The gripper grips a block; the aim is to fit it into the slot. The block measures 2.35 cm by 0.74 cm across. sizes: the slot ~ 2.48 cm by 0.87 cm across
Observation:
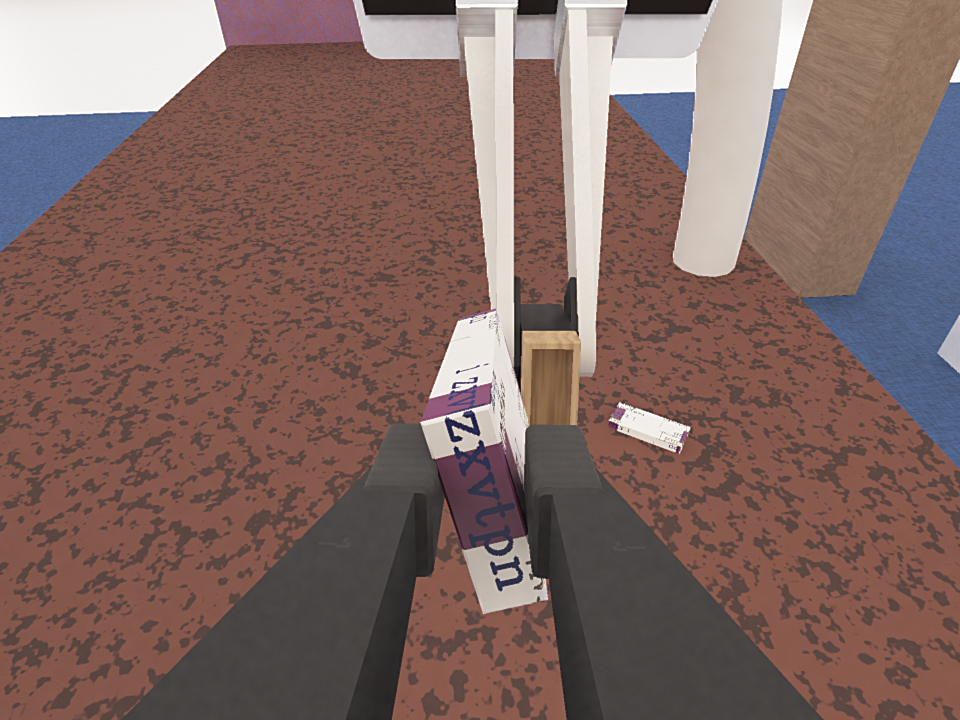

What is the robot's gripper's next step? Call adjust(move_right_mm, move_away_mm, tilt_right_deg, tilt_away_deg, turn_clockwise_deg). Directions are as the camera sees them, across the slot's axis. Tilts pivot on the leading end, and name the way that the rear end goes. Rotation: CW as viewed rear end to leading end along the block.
adjust(10.3, 12.9, 1, 1, 16)
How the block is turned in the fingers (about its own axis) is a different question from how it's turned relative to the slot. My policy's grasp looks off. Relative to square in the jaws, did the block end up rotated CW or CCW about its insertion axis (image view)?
CCW
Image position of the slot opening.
(550, 404)
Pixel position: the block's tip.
(494, 369)
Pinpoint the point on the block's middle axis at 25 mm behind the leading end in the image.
(492, 413)
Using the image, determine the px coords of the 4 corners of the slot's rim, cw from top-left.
(532, 349), (573, 349), (568, 456), (529, 456)
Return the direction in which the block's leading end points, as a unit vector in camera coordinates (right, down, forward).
[0.04, -0.26, 0.97]
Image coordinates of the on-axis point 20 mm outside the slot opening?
(560, 441)
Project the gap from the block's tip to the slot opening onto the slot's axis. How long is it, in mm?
11 mm
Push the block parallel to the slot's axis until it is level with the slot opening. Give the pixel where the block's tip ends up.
(494, 355)
